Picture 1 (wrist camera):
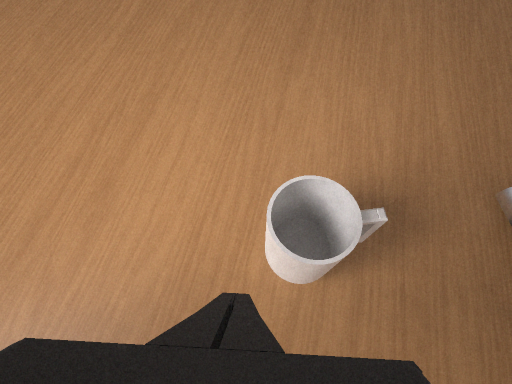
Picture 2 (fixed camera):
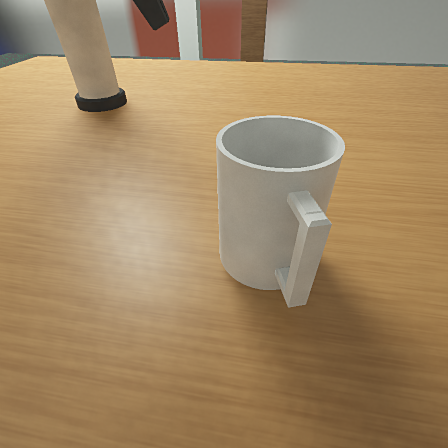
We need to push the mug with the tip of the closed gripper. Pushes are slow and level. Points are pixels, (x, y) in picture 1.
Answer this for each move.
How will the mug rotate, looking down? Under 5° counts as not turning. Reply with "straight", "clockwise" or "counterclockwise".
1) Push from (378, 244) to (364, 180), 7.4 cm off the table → counterclockwise
